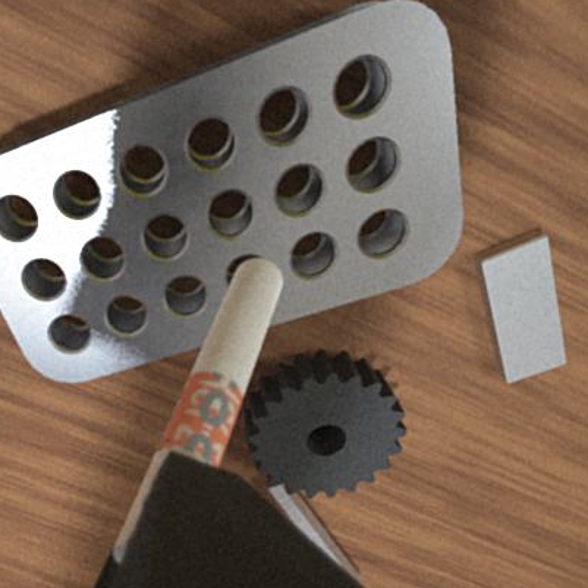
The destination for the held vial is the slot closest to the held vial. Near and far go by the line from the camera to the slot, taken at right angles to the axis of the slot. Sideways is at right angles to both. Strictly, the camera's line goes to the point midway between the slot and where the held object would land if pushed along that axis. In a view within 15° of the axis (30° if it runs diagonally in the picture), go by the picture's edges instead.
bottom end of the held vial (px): (259, 276)
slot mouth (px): (230, 215)
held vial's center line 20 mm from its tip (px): (232, 345)
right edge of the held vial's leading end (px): (280, 273)
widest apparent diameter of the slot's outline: 47 px
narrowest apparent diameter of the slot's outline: 43 px
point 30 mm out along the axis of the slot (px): (243, 255)
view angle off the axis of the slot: 16.2 degrees
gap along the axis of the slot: 38.0 mm
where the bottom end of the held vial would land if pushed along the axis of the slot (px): (240, 220)
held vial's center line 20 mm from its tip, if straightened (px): (275, 320)
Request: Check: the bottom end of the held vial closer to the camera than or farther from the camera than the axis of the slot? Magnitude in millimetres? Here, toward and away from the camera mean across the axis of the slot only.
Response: 2.1 mm farther
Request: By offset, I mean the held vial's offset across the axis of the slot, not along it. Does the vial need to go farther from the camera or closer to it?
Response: Closer to the camera, by 2.1 mm.
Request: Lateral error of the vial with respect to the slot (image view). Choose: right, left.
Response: Right
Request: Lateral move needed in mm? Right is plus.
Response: -1.8 mm
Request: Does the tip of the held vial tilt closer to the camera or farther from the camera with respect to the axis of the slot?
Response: closer
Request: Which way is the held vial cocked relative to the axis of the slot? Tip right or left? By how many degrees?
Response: 23.3 degrees right
